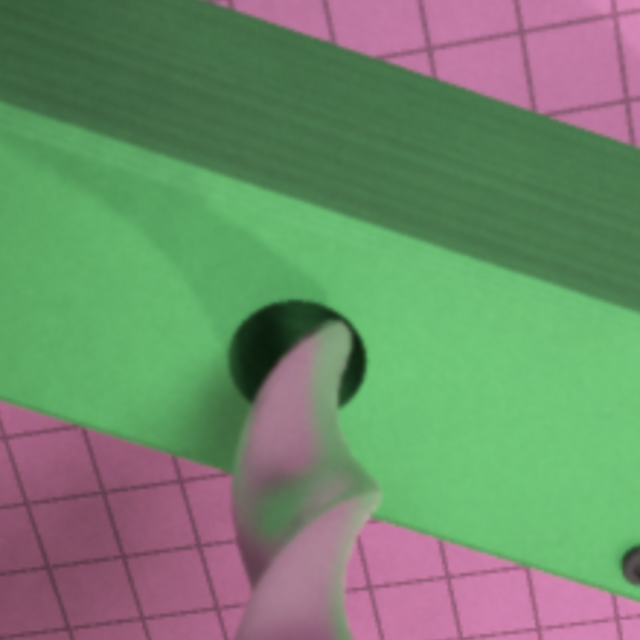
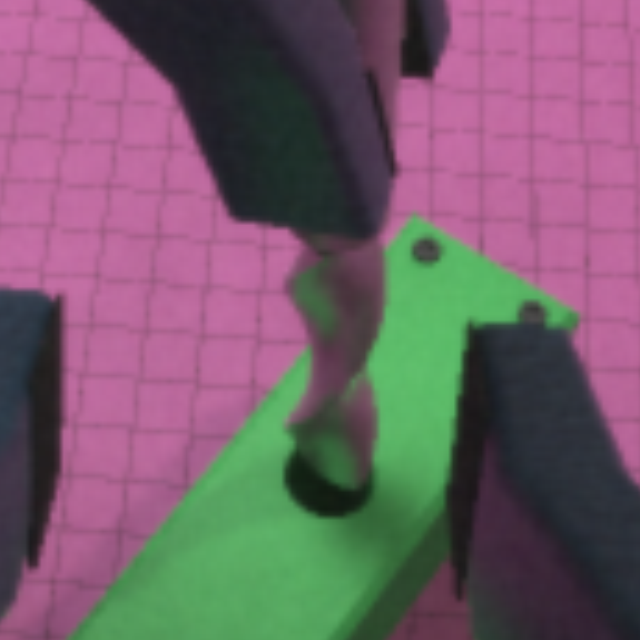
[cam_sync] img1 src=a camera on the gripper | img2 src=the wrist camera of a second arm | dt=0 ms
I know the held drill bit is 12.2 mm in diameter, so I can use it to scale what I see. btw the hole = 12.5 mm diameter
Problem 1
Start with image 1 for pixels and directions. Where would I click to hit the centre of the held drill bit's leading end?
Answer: [305, 376]

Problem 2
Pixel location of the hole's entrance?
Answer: [297, 361]

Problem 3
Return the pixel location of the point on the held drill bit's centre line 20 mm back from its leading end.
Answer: [307, 489]

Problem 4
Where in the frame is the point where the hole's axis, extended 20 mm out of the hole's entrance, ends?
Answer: [283, 487]

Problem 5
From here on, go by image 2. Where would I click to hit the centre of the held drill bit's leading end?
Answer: [329, 457]

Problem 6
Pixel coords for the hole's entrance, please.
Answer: [330, 475]

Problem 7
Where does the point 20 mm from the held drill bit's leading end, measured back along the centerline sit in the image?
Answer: [332, 373]

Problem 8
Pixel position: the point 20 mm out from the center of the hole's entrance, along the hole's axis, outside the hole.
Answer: [342, 405]

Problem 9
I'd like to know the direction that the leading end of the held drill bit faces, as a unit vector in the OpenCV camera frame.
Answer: [0.05, 0.61, 0.79]

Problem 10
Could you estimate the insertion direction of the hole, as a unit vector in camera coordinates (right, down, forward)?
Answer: [0.00, 0.54, 0.84]

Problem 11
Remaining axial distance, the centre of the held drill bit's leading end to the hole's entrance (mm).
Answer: 3 mm

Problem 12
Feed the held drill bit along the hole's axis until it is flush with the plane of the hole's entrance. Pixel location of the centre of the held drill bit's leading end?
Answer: [327, 468]

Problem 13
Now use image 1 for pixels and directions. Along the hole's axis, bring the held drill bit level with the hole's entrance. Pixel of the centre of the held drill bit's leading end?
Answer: [307, 356]

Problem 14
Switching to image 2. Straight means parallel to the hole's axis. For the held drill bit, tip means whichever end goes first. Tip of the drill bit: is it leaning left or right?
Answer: Right.

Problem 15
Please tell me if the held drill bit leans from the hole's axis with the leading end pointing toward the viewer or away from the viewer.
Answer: toward

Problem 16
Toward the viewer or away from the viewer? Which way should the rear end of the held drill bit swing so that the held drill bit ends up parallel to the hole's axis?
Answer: toward

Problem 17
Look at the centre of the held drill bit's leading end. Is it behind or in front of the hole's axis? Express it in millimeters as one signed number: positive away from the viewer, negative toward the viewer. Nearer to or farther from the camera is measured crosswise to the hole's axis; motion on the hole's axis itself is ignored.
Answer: +1
